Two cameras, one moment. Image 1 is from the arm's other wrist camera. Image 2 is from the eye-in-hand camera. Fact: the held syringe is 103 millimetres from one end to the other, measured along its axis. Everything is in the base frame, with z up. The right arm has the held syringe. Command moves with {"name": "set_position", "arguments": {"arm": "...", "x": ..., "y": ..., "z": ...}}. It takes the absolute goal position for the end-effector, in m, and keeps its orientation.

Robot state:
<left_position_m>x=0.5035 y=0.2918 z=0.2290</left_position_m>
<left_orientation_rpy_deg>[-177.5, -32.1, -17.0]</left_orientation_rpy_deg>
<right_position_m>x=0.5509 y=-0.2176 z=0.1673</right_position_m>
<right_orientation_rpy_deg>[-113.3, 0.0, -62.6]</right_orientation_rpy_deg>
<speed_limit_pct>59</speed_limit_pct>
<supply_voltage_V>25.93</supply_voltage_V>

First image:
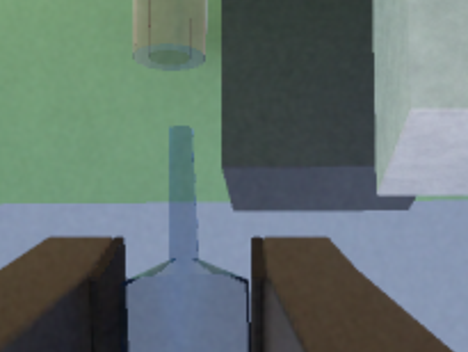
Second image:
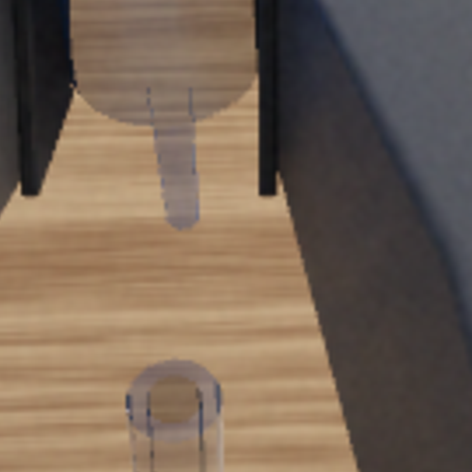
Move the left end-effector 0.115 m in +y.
{"name": "set_position", "arguments": {"arm": "left", "x": 0.5035, "y": 0.4068, "z": 0.2290}}
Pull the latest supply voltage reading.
25.93 V
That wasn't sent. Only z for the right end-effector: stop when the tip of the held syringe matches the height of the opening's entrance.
{"name": "set_position", "arguments": {"arm": "right", "x": 0.5509, "y": -0.2176, "z": 0.1645}}
